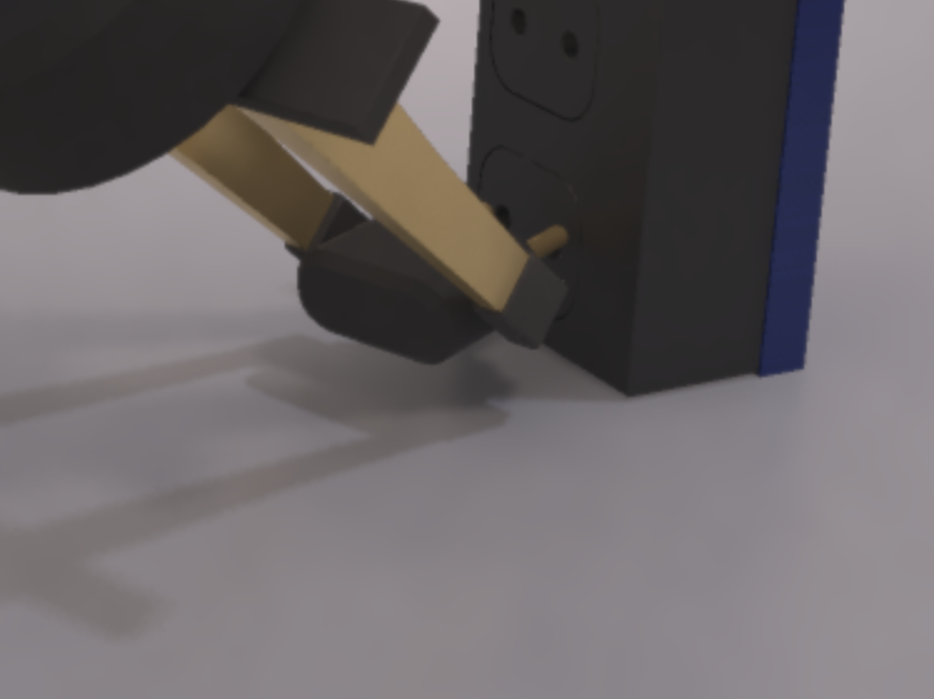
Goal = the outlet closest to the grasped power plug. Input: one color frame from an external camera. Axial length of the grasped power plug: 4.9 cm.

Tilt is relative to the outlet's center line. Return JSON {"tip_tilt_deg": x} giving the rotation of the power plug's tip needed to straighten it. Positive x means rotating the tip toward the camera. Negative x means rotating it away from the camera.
{"tip_tilt_deg": 14.2}
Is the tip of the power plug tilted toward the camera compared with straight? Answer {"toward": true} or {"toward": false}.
{"toward": false}
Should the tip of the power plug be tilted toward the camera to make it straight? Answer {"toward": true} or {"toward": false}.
{"toward": true}
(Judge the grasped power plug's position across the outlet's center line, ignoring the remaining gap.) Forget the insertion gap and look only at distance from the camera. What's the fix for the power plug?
Move it away from the camera.
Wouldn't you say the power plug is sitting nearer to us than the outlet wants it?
Yes
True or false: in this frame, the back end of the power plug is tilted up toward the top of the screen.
False
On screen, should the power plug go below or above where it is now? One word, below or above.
below
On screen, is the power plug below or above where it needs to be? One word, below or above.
above
